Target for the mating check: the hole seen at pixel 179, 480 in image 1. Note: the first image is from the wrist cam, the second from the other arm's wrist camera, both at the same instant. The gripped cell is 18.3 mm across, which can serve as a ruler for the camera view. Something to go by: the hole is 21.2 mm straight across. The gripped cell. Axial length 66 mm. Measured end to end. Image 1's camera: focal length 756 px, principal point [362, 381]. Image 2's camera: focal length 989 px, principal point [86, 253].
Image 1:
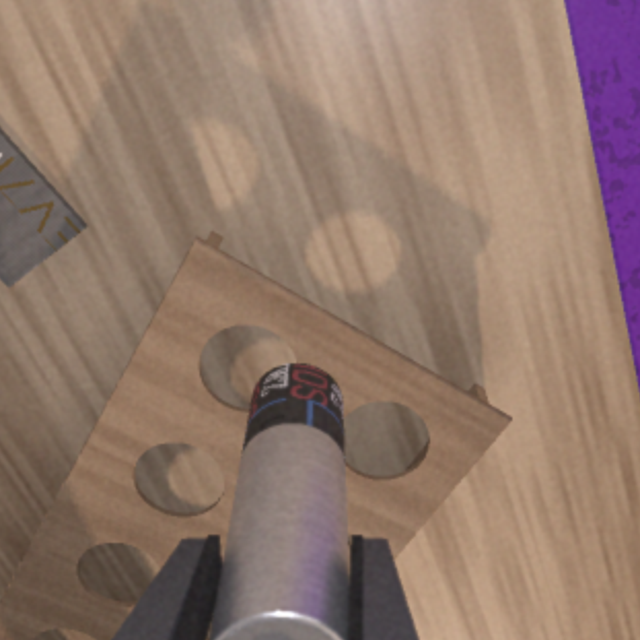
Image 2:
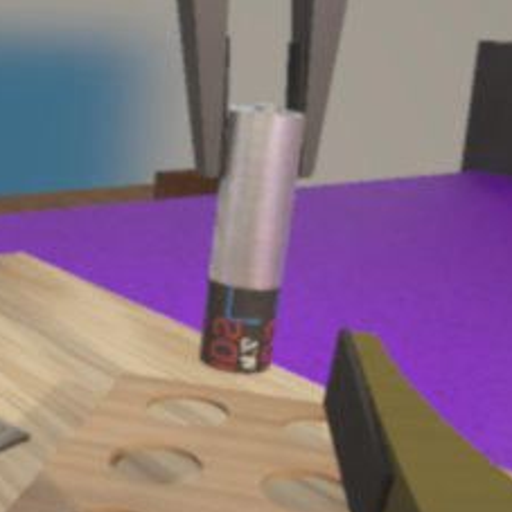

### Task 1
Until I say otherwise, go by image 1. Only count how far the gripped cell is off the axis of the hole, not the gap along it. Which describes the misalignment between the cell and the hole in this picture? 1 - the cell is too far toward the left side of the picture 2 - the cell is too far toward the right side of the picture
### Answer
2
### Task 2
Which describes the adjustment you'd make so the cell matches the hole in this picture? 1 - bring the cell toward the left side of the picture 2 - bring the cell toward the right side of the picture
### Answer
1
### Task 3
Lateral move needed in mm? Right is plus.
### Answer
-20.0 mm
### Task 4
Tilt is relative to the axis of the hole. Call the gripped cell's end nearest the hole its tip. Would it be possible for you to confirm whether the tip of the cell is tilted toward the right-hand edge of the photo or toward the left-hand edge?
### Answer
It is tilted toward the left-hand edge.
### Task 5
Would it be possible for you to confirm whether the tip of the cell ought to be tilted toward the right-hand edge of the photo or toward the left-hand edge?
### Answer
It ought to be tilted toward the right-hand edge.
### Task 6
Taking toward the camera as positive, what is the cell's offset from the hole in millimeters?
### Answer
35.8 mm
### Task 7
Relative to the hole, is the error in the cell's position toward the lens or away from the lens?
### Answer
Toward the lens
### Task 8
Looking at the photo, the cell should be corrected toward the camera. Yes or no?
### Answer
No
